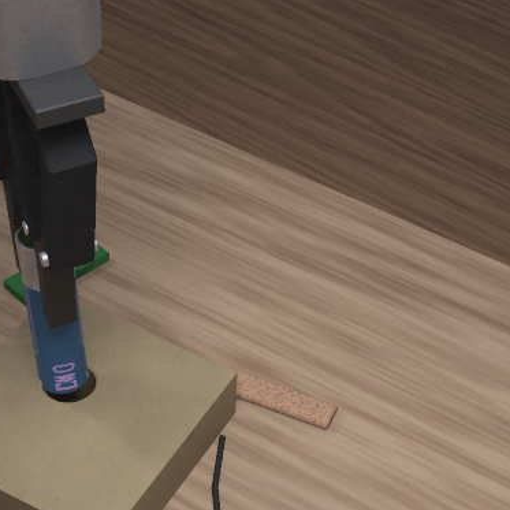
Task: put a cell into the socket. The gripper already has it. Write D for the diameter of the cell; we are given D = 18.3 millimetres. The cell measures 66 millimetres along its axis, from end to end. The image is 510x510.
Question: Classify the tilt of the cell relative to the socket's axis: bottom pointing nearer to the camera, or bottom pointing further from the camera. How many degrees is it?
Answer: Nearer, 5°
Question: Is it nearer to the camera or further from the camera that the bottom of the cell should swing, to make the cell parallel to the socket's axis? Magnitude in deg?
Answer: Further, 5°
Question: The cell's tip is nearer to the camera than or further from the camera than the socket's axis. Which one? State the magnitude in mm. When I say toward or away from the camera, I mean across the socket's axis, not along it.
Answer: Further, 1.6 mm
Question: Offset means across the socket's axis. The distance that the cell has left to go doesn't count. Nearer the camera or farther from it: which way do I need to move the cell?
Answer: Nearer the camera.
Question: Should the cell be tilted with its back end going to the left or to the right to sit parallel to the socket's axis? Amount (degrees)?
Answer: Right, 1°
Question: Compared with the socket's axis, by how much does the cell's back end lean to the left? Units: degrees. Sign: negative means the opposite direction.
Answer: 1
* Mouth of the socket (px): [69, 381]
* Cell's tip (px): [63, 377]
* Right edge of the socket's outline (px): [95, 378]
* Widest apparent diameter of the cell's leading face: 50 px
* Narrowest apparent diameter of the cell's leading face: 33 px
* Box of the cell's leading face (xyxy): [38, 361, 88, 394]
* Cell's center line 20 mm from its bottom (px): [57, 336]
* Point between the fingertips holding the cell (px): [46, 292]
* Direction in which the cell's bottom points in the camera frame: [0.01, 0.73, 0.69]
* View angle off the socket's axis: 42°
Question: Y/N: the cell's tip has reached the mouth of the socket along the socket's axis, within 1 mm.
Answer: Yes
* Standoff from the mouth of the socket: 0.9 mm
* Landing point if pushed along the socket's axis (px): [63, 379]
